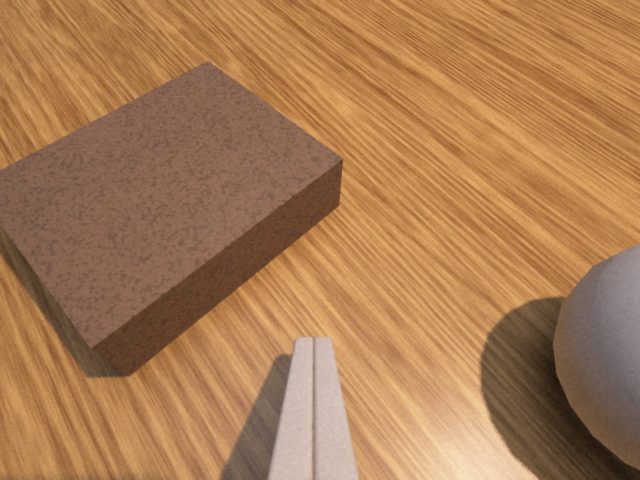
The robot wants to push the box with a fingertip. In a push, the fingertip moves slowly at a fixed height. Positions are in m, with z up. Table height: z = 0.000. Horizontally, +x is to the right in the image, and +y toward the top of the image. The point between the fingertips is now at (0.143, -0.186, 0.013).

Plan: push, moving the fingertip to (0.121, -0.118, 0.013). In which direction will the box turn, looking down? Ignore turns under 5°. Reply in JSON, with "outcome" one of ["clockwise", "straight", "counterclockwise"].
{"outcome": "counterclockwise"}
